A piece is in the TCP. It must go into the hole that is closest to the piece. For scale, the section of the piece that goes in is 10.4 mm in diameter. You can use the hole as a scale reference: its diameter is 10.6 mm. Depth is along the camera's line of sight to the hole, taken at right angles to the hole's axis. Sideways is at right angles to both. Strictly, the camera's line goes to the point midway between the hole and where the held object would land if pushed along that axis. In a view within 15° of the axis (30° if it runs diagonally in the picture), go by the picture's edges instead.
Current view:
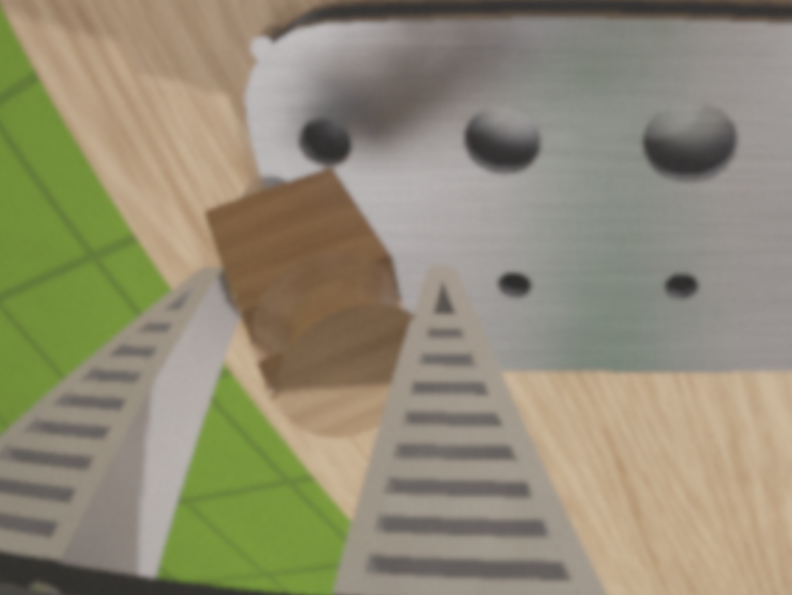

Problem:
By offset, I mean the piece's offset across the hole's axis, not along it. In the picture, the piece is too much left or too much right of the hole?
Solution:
Too much left

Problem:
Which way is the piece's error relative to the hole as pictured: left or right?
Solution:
Left

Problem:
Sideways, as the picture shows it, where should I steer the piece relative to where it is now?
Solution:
Further right

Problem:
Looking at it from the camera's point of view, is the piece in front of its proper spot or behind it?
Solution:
behind

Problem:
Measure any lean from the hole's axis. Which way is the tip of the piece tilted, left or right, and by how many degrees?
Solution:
Left, 25.9 degrees
